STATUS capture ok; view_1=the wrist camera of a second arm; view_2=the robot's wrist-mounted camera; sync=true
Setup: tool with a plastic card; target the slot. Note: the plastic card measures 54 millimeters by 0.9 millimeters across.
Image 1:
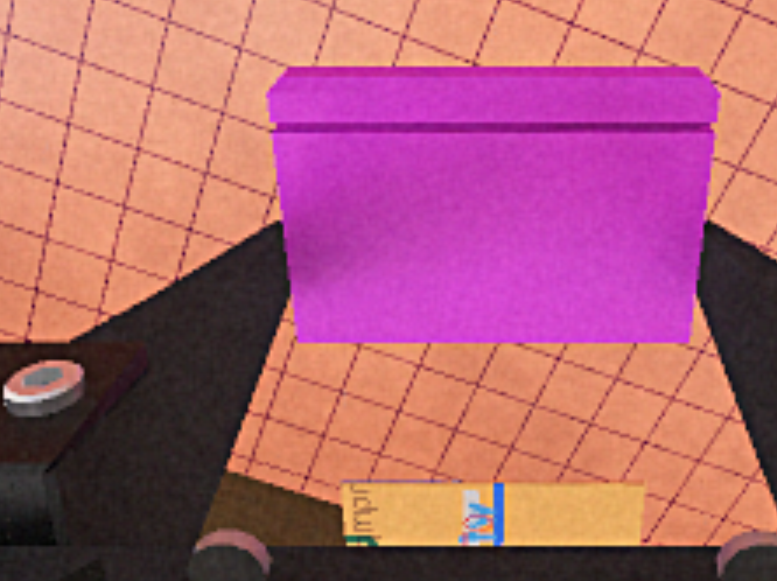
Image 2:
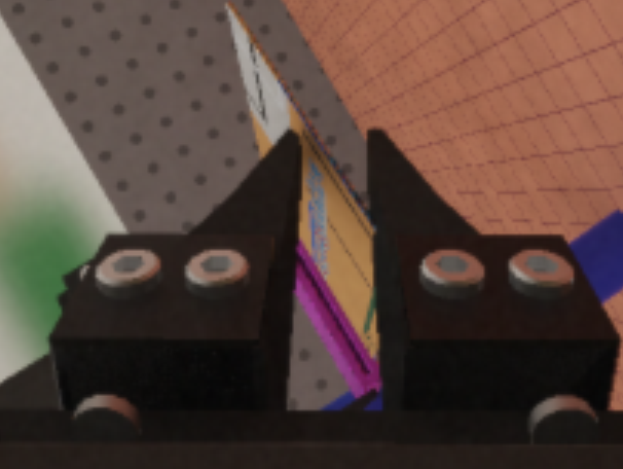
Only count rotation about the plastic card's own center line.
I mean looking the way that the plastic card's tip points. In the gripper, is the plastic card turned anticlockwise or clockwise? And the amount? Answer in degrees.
Anticlockwise, 31°
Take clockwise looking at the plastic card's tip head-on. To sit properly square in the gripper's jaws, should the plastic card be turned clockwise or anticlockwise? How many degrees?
Anticlockwise, 31°
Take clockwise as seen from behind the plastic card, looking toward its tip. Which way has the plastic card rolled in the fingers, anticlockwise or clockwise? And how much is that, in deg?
Anticlockwise, 31°
